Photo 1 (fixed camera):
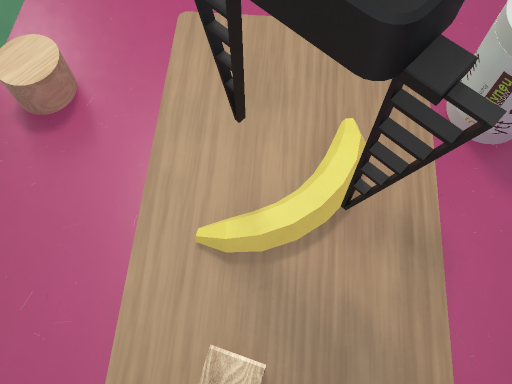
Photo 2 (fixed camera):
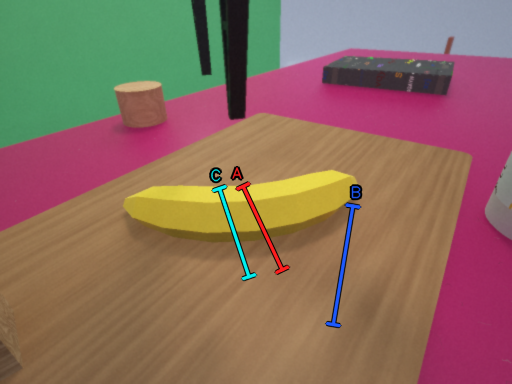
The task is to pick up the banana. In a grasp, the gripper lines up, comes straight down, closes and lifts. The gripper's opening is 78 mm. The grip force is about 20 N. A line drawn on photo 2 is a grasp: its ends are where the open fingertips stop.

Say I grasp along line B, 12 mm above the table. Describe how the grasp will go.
The fingers miss it, and close on air.
